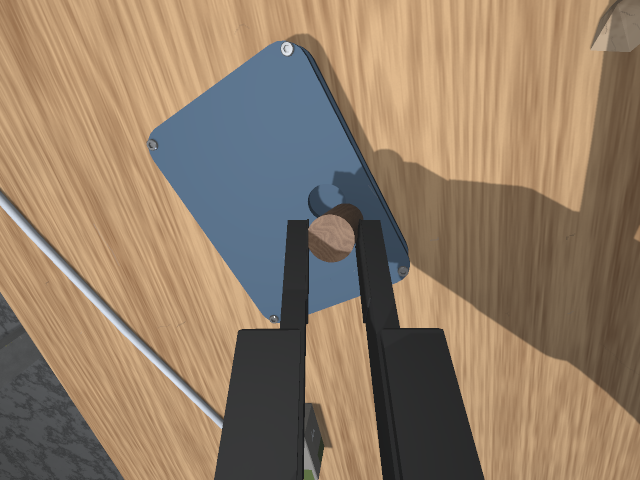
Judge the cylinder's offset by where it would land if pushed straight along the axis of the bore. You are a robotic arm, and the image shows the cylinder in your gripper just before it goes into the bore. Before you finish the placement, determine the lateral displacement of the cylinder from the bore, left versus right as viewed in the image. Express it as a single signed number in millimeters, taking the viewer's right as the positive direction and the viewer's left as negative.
+11.8 mm
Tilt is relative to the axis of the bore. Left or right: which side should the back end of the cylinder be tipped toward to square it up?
Right
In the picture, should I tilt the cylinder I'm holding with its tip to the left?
Yes
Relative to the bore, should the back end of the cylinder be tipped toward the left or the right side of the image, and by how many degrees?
Toward the right side, 5.6 degrees
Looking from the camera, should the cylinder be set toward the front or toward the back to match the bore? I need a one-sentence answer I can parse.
It should be set toward the front.
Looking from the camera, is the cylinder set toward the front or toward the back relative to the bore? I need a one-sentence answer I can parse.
It is set toward the back.
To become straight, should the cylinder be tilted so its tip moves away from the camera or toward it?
It should be tilted so its tip moves toward the camera.
